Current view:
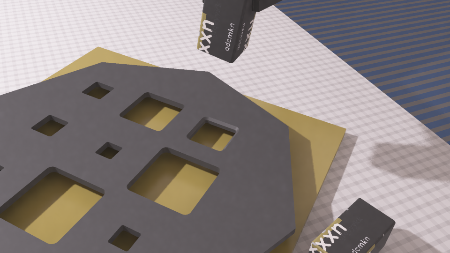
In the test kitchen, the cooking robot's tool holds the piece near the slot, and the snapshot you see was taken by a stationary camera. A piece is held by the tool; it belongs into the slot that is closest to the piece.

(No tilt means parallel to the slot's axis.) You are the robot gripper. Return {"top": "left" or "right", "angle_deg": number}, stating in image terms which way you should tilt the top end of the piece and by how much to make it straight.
{"top": "left", "angle_deg": 7}
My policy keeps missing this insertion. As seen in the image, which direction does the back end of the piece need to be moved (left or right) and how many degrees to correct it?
Left, 7 degrees
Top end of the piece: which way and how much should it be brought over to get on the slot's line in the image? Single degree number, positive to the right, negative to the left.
-7°
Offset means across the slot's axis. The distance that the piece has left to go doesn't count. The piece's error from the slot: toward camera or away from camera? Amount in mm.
Away from camera, 5.9 mm.
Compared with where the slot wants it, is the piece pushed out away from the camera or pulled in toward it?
Pushed out
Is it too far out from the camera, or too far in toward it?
Too far out from the camera, 5.9 mm.
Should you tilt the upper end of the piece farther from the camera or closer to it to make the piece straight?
farther
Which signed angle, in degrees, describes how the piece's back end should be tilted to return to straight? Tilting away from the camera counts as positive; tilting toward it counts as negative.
+3°
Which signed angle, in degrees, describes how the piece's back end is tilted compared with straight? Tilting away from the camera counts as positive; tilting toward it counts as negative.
-3°
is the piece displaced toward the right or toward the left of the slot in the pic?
toward the right
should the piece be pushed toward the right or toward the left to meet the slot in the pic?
toward the left
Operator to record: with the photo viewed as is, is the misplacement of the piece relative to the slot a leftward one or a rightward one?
Rightward
